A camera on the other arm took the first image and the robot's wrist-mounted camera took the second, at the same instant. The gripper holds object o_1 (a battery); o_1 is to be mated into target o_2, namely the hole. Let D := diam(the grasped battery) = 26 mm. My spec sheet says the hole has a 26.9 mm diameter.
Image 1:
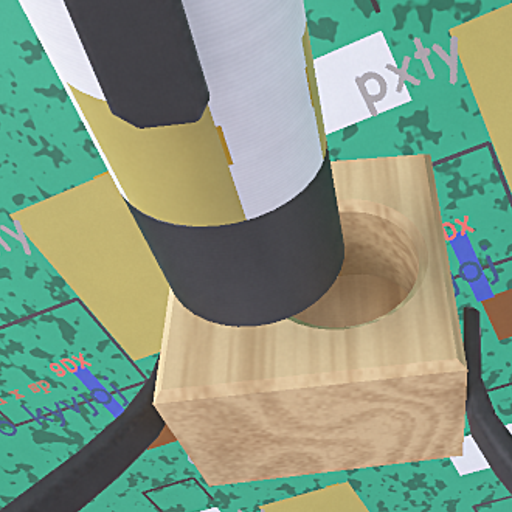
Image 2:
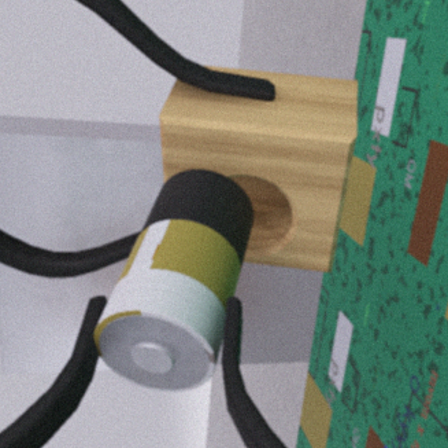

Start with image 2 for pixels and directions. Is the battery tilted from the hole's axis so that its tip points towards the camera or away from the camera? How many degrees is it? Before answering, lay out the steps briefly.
Tip at x=206, y=210
50 mm back along its center line: x=154, y=355
If it were straight, that would be at x=162, y=356
The difference has a component of 1.3 px away from the camera
At about 2.95 px/mm, that's 1.3 / 2.95 = 0.4 mm
Its tail end leans asin(0.4 / 50) = 0° that way
So: 0 degrees

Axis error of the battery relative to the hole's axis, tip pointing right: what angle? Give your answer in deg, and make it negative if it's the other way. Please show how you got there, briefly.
Tip at x=206, y=210
50 mm back along its center line: x=154, y=355
If it were straight, that would be at x=162, y=356
The difference has a component of 8.0 px left
At about 4.86 px/mm, that's 8.0 / 4.86 = 1.6 mm
Its tail end leans asin(1.6 / 50) = 2° that way, so its tip points right
So: 2

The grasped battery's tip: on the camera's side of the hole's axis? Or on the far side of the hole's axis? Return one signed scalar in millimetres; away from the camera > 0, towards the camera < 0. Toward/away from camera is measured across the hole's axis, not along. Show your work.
Image 2: tip at x=206, y=210, hole at x=246, y=218
Image 1: tip at x=257, y=256, hole at x=342, y=259
Let g be the gap along the axis, d the offset away from image 2's camera, and s the offset to the right in image 2
s ≈ -11.4 mm
In image 2 it looks 0.2 mm out along the axis: 0.62 g + 0.78 d + 0.04 s = 0.2
In image 1 it looks 2.4 mm out along the axis: 0.67 g - 0.21 d + 0.72 s = 2.4
Solving: g = 12.9 mm, d = -9.4 mm
So: -9.4

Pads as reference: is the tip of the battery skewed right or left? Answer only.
Right
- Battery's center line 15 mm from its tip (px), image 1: x=233, y=184
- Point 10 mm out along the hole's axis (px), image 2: x=241, y=240
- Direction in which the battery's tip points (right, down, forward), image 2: [0.16, -0.70, 0.70]
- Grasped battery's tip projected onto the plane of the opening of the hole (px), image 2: x=214, y=182
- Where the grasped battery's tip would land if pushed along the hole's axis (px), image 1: x=274, y=308
